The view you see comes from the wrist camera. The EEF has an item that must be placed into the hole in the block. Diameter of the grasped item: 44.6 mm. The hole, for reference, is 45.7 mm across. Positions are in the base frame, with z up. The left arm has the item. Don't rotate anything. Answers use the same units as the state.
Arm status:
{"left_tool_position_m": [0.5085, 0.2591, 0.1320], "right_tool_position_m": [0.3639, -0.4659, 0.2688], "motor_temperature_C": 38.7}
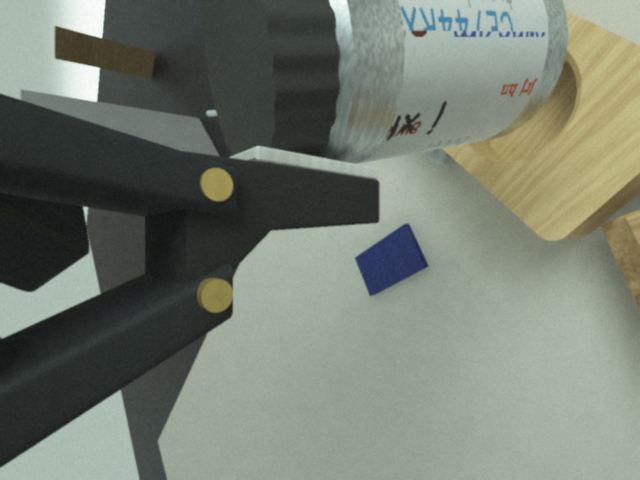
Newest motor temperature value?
38.7 C
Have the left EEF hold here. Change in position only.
[0.0000, 0.0000, 0.0000]
